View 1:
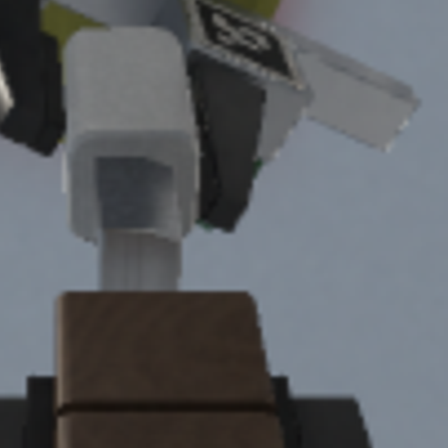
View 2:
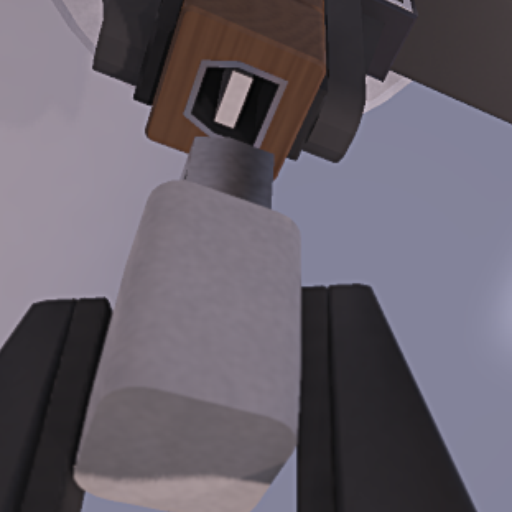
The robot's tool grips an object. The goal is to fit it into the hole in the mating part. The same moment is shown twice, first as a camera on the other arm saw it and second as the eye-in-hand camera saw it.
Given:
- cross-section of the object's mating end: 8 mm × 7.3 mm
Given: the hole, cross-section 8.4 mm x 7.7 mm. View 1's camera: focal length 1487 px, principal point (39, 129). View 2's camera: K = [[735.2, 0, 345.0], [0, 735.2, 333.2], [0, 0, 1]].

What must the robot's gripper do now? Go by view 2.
It's lined up and straight, so guide it straight in.

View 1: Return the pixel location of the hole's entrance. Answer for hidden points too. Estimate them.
(151, 369)

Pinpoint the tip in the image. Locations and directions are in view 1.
(140, 266)

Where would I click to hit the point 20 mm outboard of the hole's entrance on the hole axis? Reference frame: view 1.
(137, 225)

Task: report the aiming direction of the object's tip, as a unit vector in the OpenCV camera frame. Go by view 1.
[0.00, 0.52, -0.85]

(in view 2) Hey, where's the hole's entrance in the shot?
(232, 103)

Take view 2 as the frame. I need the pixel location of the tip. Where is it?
(223, 172)

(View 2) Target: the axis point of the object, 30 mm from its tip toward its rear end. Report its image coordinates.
(188, 422)

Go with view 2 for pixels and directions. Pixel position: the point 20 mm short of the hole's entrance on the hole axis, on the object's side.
(216, 213)

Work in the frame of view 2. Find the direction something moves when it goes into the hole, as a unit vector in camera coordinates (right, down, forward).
[-0.03, -0.71, 0.70]

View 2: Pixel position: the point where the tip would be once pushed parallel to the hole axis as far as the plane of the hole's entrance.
(233, 103)

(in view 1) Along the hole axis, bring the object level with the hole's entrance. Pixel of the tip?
(150, 368)
